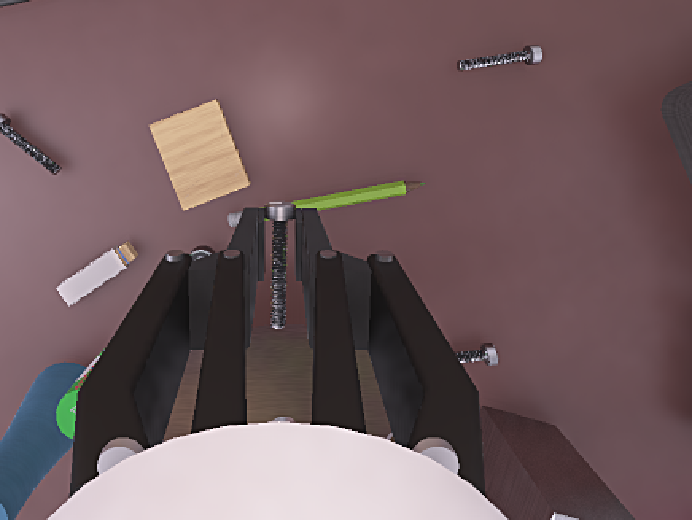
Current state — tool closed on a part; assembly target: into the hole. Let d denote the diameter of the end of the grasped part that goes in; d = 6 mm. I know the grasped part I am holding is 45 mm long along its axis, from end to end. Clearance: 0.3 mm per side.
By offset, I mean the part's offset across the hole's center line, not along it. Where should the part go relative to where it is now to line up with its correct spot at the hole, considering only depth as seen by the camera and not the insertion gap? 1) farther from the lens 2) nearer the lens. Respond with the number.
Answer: 2
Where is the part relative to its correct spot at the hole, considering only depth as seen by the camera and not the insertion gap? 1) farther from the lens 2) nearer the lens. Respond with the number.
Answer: 1
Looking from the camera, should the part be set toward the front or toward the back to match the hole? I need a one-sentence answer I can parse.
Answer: It should be set toward the front.
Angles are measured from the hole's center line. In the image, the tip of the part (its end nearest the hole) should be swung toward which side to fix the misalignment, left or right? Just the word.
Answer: right
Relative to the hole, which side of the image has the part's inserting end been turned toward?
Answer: Left
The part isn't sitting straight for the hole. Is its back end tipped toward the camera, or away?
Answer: Away
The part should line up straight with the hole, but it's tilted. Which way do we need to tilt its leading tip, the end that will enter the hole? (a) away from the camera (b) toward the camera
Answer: a
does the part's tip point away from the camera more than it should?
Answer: no
